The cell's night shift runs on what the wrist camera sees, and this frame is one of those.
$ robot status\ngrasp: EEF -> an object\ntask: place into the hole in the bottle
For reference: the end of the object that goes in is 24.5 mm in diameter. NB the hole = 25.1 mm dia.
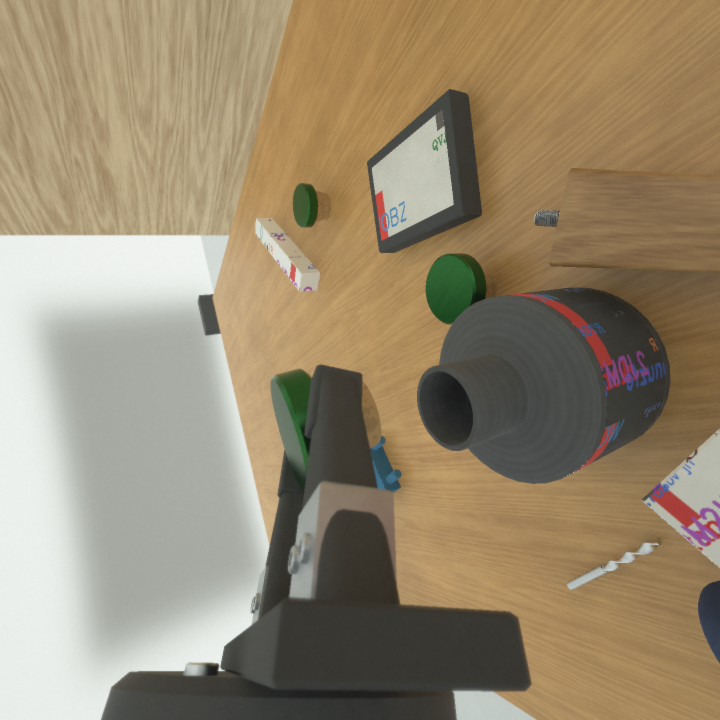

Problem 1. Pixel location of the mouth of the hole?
(444, 408)

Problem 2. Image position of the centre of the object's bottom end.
(364, 410)

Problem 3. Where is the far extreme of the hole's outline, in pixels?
(422, 413)

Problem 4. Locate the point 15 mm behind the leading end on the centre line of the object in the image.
(316, 426)

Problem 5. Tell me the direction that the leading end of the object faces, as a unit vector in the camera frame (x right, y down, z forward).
[0.90, -0.25, 0.36]

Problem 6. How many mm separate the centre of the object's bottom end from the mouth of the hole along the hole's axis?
29.3 mm

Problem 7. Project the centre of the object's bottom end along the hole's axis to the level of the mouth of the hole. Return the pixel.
(439, 390)

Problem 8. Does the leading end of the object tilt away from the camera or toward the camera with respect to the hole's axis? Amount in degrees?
toward, 9.3°

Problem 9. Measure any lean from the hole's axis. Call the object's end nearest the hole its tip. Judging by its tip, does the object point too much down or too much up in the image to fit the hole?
up

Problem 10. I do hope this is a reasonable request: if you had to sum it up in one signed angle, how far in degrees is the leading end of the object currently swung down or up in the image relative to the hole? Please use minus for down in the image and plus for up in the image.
+2.9°
